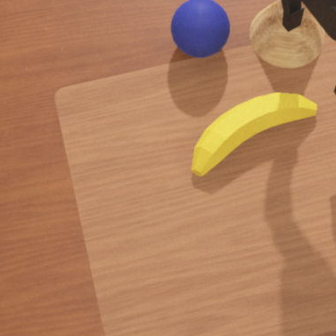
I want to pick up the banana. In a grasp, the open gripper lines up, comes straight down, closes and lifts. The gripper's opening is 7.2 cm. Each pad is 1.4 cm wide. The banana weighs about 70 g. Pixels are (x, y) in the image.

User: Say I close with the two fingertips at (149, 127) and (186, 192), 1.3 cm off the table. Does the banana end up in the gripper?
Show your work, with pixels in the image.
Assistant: Way in: clear.
Between the pads: nothing. They close 1.4 cm to the side of it.
Answer: No
